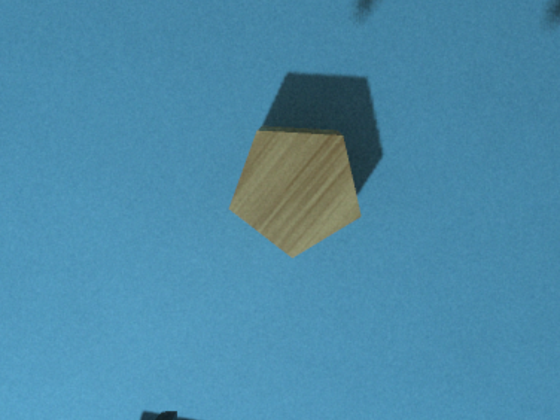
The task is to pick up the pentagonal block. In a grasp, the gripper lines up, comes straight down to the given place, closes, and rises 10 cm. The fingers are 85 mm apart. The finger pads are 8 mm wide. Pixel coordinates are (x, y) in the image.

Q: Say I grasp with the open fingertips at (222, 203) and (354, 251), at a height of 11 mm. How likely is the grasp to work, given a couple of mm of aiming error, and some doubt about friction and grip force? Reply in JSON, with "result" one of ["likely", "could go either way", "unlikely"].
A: {"result": "could go either way"}
